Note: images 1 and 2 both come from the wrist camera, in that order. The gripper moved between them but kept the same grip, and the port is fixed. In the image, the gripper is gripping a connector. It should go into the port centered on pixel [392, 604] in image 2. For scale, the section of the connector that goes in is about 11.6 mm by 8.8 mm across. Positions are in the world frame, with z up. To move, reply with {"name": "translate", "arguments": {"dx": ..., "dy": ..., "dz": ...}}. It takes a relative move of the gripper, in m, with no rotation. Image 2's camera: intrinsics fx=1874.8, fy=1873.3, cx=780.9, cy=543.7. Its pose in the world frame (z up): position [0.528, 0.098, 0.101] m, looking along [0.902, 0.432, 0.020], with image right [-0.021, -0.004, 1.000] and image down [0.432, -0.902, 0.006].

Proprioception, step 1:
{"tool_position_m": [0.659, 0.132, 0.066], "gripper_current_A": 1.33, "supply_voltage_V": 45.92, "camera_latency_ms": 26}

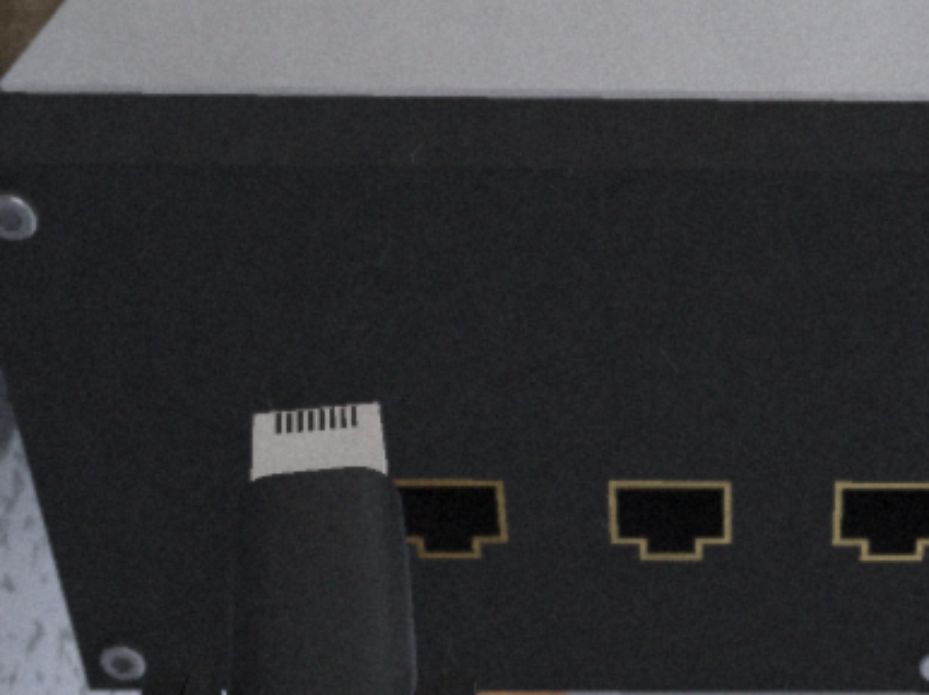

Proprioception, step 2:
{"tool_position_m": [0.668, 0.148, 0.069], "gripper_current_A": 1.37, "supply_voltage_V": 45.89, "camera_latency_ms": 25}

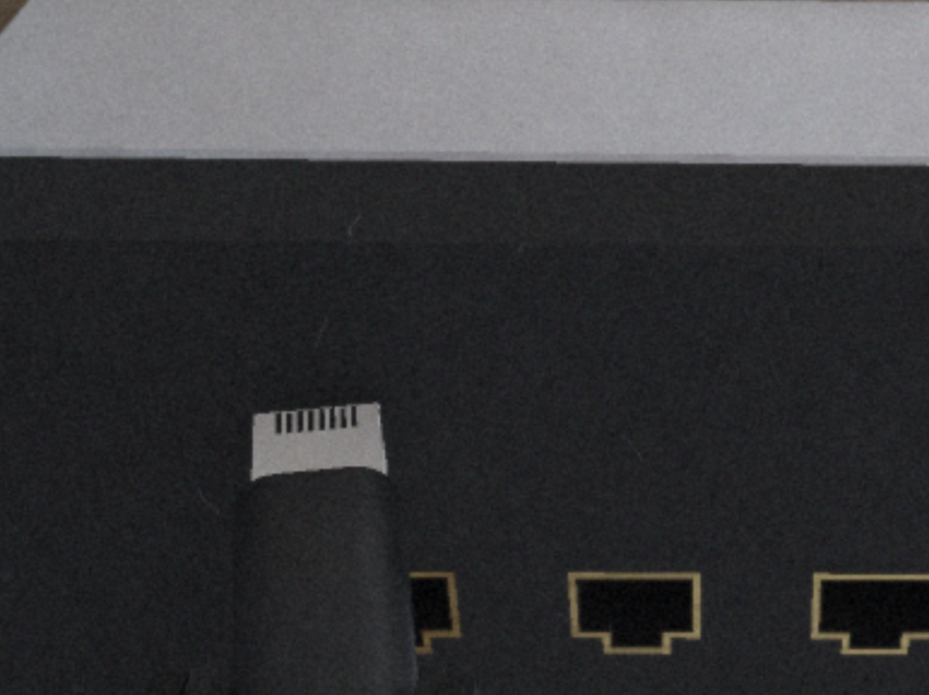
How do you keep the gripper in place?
{"name": "translate", "arguments": {"dx": 0.000, "dy": 0.000, "dz": 0.000}}

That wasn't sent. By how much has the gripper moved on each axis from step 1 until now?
[0.009, 0.016, 0.003]

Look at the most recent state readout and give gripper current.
1.37 A
